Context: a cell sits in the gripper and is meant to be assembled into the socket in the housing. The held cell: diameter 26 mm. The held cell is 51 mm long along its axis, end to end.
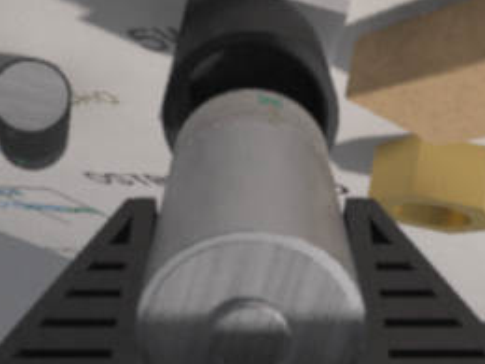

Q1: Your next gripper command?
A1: It's lined up and straight, so push it straight in.
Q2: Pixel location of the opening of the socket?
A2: [250, 118]
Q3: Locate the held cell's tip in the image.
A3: [250, 163]
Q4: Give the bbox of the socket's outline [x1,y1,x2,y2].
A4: [177, 46, 323, 184]
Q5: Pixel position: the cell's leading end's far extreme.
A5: [250, 232]
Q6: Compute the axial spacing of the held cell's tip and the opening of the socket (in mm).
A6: 24.8
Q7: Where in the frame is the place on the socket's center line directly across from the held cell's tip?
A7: [250, 167]
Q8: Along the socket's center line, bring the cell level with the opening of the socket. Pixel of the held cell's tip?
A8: [250, 114]
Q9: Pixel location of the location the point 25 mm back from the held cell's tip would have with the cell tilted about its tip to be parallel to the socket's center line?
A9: [250, 231]
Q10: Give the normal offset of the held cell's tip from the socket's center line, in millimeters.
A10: 0.8
